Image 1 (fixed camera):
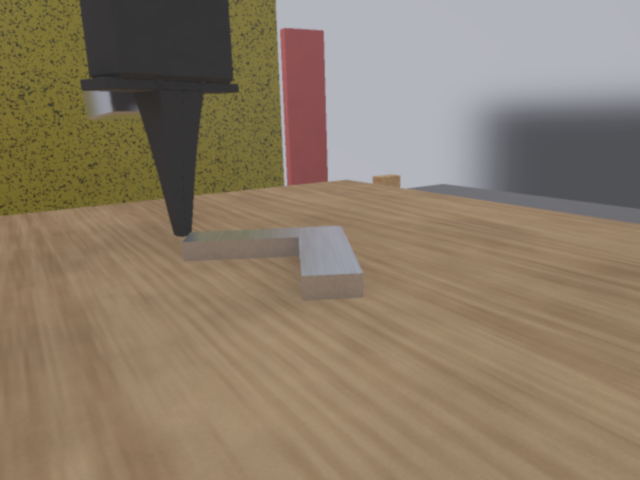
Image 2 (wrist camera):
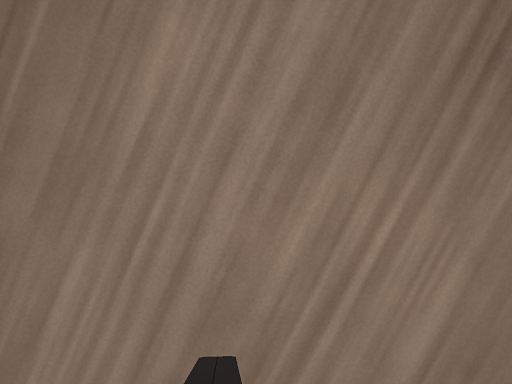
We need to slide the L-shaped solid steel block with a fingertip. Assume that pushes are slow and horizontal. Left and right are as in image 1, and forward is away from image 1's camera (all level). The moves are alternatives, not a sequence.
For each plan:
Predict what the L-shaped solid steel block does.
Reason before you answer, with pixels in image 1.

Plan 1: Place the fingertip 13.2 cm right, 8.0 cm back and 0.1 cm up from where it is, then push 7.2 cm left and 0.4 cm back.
Center of mass: (290, 251)
Path: (401, 261) to (257, 268)
Looking along the push, its line passes 3.8 cm left of the center of mass.
Pushing on the left turns it clockwise.
Answer: It slides, and turns clockwise by about 35° (seen from above).

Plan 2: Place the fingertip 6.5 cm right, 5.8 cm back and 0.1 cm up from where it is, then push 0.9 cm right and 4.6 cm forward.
Center of mass: (290, 251)
Path: (274, 254) to (295, 235)
Looking along the push, its line passes 0.6 cm left of the center of mass.
Pushing on the left turns it clockwise.
Answer: It slides, and turns clockwise by about 10° (seen from above).

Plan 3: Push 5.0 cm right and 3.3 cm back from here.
Center of mass: (290, 251)
Path: (183, 235) to (253, 245)
Looking along the push, its line passes 0.1 cm right of the center of mass.
The fingertip meets that side 54° from head-on, so it slides along it, and the force ends up right of the center of mass.
That turns it counterclockwise.
Answer: It slides, and turns counterclockwise by about 20° (seen from above).

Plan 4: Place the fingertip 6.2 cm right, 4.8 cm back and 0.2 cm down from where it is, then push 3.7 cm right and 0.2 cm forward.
Center of mass: (290, 251)
Path: (270, 255) to (335, 252)
Looking along the push, its line passes 0.1 cm right of the center of mass.
That leaves almost no lever to turn it.
Answer: It slides along with almost no turn.

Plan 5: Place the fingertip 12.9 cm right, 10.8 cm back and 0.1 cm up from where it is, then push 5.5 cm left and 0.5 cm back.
Center of mass: (290, 251)
Path: (405, 278) to (283, 285)
Looking along the push, its line passes 6.7 cm left of the center of mass.
Pushing on the left turns it clockwise.
Answer: It slides, and turns clockwise by about 25° (seen from above).
